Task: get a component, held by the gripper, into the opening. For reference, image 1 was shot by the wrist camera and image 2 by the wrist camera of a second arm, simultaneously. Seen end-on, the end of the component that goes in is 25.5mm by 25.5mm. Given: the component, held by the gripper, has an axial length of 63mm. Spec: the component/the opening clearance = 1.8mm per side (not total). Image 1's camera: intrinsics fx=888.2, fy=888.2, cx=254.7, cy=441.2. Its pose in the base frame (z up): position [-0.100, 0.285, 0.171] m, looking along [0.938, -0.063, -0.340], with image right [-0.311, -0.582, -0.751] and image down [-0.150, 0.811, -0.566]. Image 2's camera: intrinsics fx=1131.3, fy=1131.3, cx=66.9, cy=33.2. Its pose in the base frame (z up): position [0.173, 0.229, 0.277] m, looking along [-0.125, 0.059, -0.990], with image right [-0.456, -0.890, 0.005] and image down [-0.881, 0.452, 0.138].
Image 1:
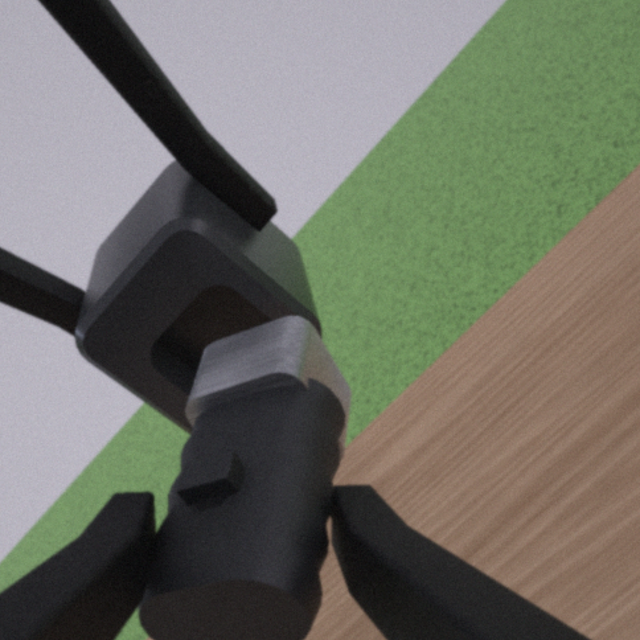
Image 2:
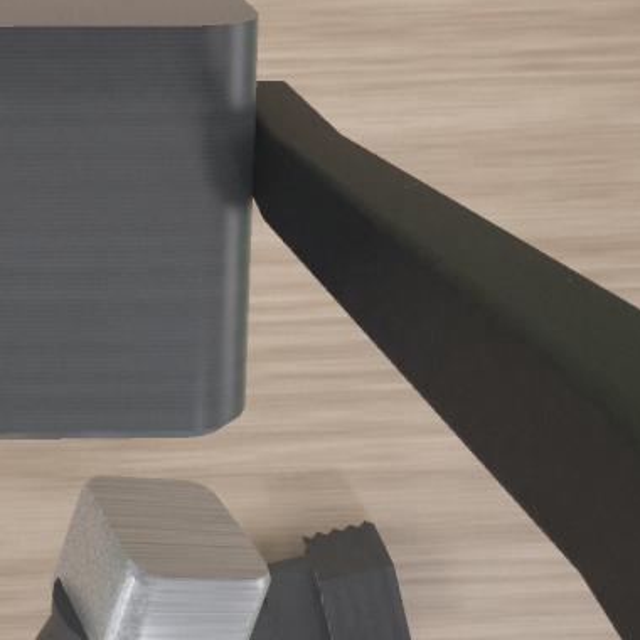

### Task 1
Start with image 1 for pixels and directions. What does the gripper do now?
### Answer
Tilt the component's tail end 13° to the right and 11° toward the viewer, pivoting on its tip. Turn it 19° anticlockwise, as seen from its tail end. Shift the component 12.1 mm to the left and 10.6 mm away from the viewer. Then push it straight in.
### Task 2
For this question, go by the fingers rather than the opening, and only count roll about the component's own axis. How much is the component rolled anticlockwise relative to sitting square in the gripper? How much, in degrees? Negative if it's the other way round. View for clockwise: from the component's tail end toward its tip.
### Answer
+28
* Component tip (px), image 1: (278, 372)
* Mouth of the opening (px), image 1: (222, 353)
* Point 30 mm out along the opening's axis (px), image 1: (225, 415)
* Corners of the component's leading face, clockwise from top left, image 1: (200, 346), (303, 309), (355, 397), (255, 427)
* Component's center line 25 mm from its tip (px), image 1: (259, 456)
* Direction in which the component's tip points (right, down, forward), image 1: [0.16, -0.69, 0.71]
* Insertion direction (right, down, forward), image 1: [-0.06, -0.54, 0.84]
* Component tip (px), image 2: (176, 524)
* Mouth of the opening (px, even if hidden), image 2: (73, 334)
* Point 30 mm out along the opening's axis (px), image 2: (73, 512)
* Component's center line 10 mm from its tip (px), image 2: (156, 580)
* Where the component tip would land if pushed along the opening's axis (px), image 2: (180, 332)
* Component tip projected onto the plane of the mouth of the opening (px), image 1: (267, 308)
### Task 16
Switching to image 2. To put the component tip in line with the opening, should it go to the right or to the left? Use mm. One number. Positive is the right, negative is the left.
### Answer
-16.0
